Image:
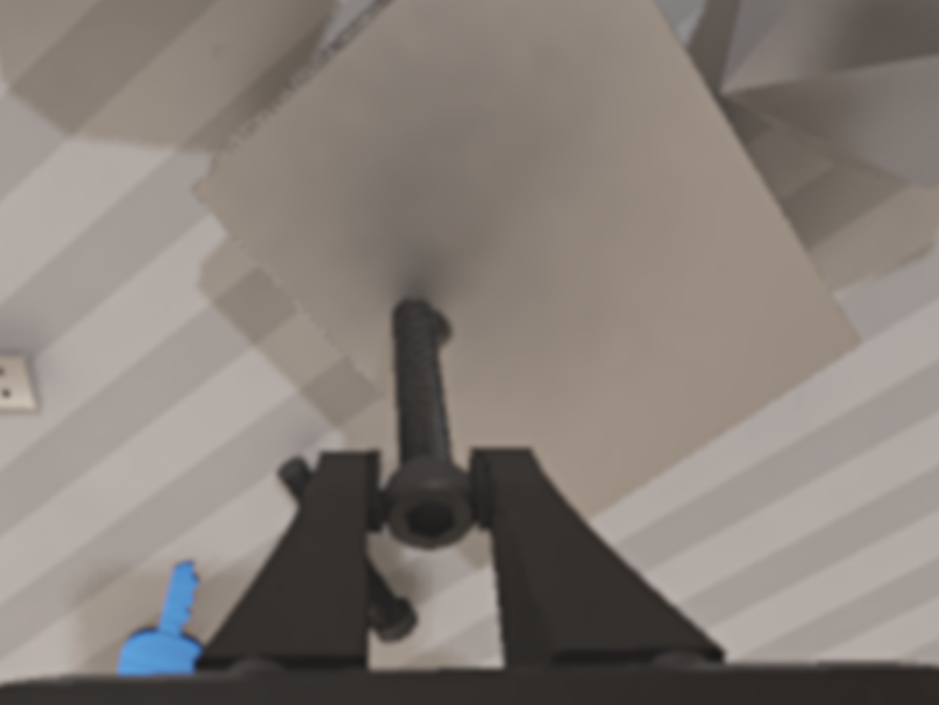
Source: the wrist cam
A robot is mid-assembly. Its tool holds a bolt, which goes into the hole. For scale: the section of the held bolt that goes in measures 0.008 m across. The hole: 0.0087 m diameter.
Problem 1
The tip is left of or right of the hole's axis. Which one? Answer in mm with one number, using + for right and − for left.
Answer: -2.0

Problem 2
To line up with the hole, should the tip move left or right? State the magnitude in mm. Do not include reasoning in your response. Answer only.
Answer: 2.0 mm right

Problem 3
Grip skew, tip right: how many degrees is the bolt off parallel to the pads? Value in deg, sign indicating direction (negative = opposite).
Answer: 0

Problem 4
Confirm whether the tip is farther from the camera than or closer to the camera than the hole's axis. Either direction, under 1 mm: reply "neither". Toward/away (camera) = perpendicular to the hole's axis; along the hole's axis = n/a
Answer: closer

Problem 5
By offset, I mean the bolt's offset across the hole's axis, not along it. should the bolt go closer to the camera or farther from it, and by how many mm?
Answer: farther from the camera, 3.8 mm

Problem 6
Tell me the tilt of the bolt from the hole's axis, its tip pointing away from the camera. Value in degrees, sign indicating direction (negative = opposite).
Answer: -7

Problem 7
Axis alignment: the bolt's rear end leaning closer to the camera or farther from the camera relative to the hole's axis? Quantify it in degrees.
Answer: 7° farther
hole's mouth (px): (426, 332)
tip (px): (412, 315)
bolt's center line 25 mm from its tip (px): (419, 392)
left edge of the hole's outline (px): (402, 336)
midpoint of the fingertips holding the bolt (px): (424, 457)
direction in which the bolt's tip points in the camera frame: [-0.01, -0.64, 0.77]
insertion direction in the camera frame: [-0.01, -0.54, 0.84]
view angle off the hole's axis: 22°
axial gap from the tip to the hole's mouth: 0.6 mm
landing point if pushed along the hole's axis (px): (412, 314)
